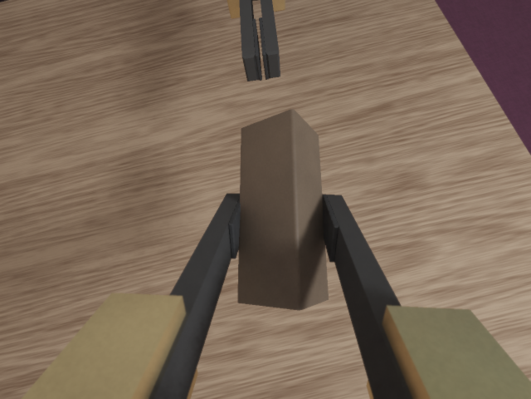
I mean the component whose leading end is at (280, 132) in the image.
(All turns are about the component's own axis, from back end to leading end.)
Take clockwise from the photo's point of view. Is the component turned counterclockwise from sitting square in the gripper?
yes
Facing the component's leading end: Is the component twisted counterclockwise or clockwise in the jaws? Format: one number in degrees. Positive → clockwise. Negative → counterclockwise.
+30
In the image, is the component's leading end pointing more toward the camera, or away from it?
away
